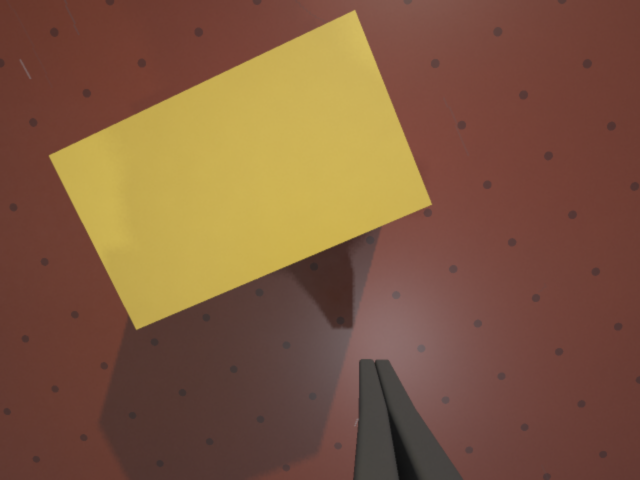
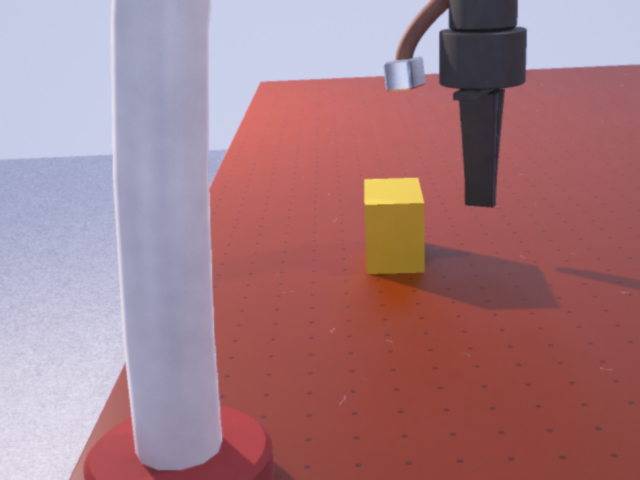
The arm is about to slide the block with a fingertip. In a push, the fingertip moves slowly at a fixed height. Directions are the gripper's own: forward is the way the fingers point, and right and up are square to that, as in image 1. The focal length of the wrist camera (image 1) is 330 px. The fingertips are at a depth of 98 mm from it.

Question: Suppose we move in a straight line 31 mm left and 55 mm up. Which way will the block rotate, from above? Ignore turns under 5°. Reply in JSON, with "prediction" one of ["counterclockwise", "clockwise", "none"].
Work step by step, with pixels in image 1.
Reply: The push goes from (373, 397) to (266, 211).
In image 1, it goes mostly up.
The center of mass is at (263, 186). Projected to the push's height, it's at (254, 183).
The push's line passes through the center of mass.
Pushing up, through the center of mass, slides it with almost no turn.
Answer: {"prediction": "none"}
